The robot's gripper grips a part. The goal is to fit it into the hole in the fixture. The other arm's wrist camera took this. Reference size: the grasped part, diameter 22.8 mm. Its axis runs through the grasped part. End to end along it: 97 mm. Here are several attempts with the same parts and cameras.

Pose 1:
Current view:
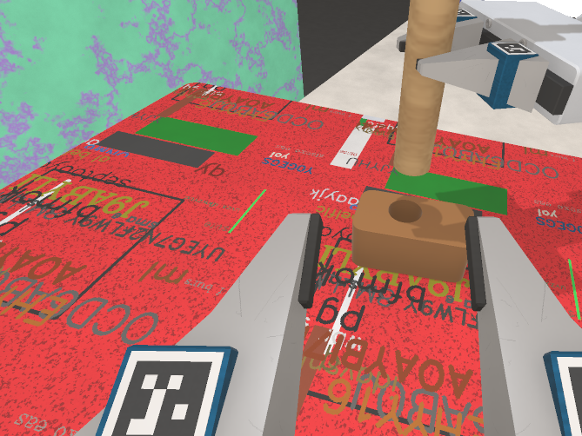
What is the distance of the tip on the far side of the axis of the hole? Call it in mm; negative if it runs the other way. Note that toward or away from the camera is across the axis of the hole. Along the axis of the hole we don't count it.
0.0
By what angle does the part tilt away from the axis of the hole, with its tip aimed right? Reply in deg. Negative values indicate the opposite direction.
0
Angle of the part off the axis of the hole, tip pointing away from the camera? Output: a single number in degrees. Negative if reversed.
0

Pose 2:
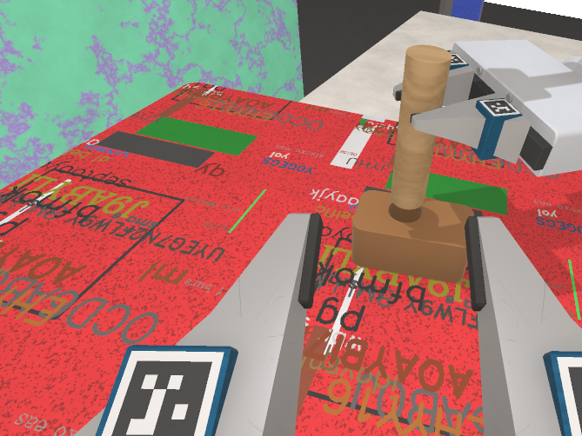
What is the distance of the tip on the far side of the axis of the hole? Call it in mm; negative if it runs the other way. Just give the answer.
0.0
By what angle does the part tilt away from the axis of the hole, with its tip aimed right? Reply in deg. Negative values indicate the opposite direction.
0
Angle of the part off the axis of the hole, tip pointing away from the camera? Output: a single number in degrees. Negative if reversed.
2

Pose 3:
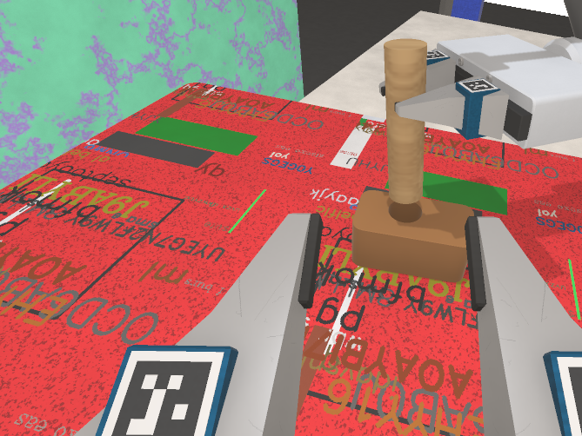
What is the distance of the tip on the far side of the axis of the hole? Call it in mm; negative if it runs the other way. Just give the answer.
4.2
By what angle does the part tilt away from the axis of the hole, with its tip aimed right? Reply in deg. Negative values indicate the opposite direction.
6
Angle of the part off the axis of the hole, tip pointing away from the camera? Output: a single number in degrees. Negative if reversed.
-3

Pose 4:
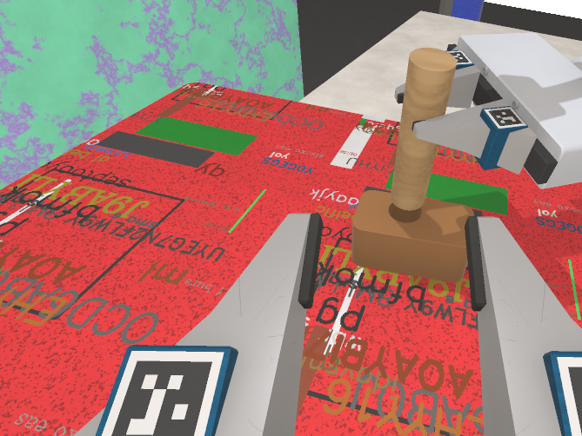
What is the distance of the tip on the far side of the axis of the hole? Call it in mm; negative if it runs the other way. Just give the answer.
-1.8
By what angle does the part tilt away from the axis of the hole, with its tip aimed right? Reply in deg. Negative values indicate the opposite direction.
-2
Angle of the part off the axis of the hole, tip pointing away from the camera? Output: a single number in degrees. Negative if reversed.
7
